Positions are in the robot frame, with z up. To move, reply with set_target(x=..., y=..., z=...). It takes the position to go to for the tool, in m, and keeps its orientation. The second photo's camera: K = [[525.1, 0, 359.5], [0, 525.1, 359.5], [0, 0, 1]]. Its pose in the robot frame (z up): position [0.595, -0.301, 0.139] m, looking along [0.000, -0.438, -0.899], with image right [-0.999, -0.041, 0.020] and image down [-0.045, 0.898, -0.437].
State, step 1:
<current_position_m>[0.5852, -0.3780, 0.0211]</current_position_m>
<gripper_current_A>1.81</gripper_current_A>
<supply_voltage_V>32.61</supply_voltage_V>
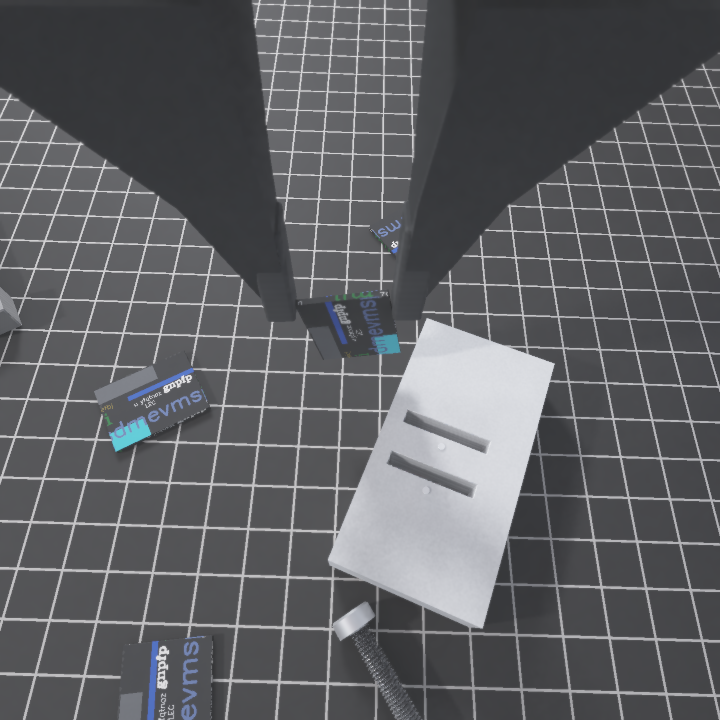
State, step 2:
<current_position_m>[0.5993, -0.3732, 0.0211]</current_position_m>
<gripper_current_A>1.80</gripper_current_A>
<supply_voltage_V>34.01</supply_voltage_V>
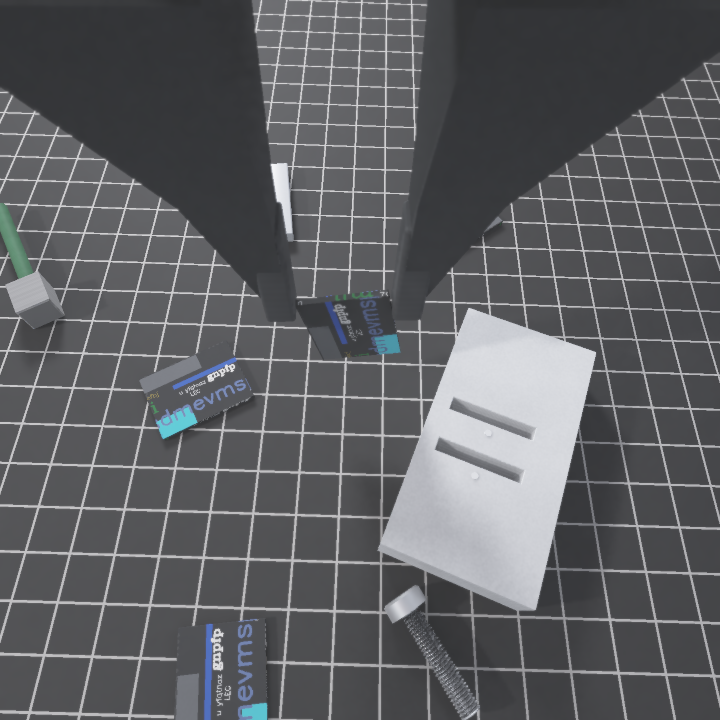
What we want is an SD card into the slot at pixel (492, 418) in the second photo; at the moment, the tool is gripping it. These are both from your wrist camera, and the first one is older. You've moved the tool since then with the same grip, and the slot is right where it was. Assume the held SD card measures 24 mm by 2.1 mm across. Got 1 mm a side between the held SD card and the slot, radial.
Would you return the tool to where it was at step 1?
set_target(x=0.5852, y=-0.3780, z=0.0211)
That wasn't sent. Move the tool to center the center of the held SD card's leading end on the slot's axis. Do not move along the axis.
set_target(x=0.5587, y=-0.3562, z=0.0211)
